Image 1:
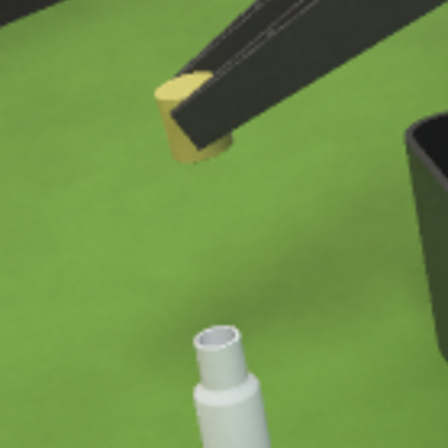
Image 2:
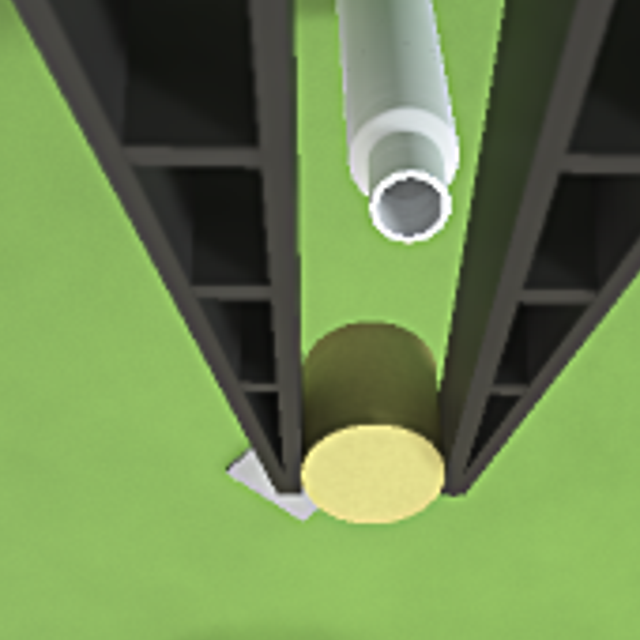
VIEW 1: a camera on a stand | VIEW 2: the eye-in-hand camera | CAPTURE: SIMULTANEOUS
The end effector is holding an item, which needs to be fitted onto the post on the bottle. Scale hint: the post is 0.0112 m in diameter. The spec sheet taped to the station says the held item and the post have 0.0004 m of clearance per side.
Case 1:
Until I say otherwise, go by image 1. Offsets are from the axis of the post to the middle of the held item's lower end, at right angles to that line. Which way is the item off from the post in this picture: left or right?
right
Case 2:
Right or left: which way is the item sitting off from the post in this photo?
right
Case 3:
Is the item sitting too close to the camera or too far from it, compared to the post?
Too far
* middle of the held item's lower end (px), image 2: [370, 371]
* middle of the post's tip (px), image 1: [217, 337]
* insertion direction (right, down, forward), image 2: [-0.06, -0.71, 0.71]
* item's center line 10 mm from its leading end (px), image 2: [372, 434]
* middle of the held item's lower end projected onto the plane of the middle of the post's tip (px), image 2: [354, 173]
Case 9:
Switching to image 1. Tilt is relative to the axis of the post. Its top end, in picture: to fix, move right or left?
right
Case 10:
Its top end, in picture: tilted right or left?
left
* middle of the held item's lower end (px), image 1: [203, 148]
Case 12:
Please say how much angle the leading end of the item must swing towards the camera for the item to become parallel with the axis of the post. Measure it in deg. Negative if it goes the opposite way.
-1.0
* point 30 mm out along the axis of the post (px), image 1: [195, 221]
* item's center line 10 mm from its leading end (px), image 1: [192, 110]
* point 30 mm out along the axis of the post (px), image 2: [426, 335]
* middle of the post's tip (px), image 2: [410, 207]
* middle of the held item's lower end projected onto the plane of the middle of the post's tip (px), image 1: [234, 317]
